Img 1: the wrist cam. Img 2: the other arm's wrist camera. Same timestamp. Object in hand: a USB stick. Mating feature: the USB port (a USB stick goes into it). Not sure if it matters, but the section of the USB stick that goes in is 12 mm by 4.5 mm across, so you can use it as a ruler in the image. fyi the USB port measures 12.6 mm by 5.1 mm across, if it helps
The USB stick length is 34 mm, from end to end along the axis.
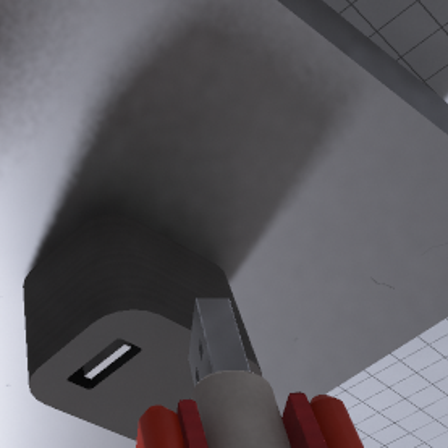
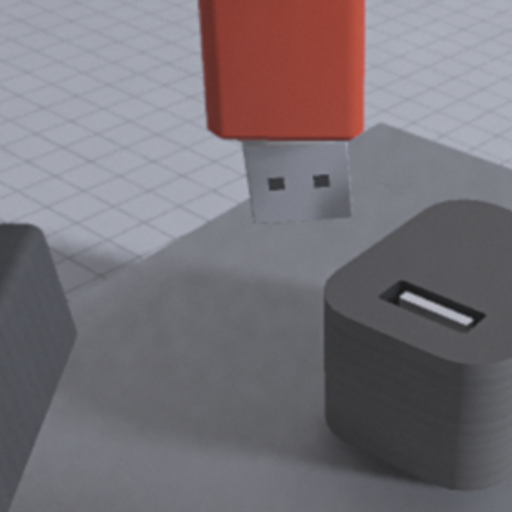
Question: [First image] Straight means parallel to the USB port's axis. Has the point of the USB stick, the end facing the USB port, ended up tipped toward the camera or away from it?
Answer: Away from it
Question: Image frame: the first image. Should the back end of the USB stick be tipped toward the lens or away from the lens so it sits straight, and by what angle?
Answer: Away from the lens, 5.3°
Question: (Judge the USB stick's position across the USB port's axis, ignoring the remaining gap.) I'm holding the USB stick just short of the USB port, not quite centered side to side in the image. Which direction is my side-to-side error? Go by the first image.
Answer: Rightward.
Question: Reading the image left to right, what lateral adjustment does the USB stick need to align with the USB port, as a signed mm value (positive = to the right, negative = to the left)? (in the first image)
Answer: -16 mm
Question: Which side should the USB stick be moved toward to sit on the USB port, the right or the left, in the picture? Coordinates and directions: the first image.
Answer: left
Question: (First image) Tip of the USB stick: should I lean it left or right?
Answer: Left.
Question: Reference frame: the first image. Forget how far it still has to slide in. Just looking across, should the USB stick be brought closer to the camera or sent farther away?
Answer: farther away
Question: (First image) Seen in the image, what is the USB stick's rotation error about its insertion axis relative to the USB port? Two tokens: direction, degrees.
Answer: anticlockwise 39.2
